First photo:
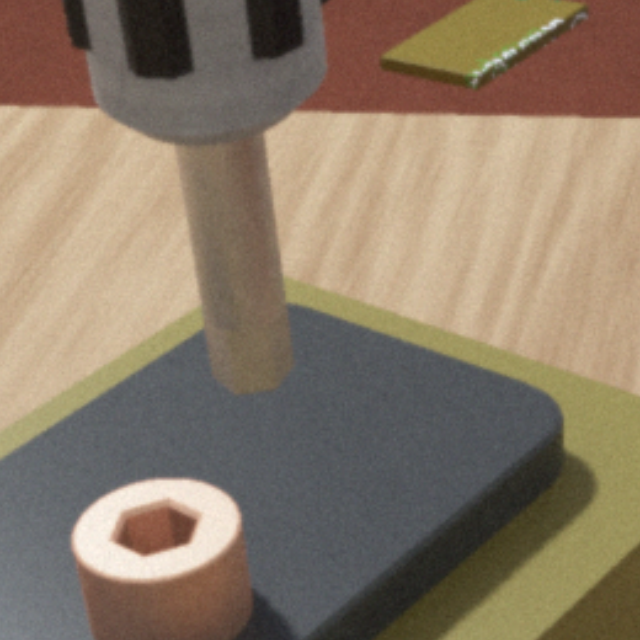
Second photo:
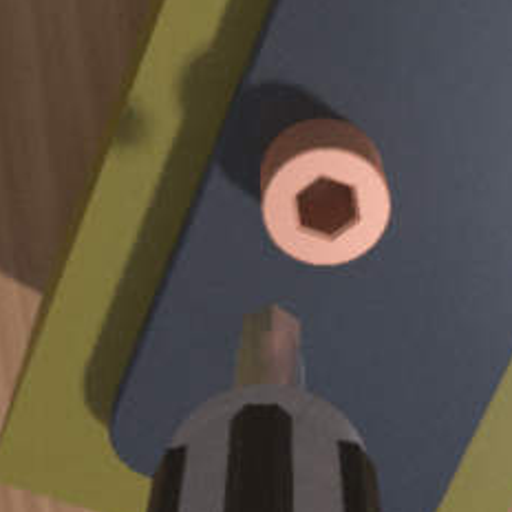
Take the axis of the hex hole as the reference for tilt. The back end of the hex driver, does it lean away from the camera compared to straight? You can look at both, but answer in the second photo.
No

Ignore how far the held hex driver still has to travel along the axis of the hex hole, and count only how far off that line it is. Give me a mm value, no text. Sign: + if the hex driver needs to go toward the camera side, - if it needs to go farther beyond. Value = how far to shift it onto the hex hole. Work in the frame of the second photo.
12.8

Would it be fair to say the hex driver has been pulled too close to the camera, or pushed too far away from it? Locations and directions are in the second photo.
pushed

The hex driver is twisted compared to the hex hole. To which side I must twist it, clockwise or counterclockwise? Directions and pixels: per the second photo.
Counterclockwise

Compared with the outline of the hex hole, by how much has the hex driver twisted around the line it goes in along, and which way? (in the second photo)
Clockwise, 14°.

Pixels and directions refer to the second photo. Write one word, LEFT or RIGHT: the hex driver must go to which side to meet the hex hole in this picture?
RIGHT

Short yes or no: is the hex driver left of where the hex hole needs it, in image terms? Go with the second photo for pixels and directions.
Yes

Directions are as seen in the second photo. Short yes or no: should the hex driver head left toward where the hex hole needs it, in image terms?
No
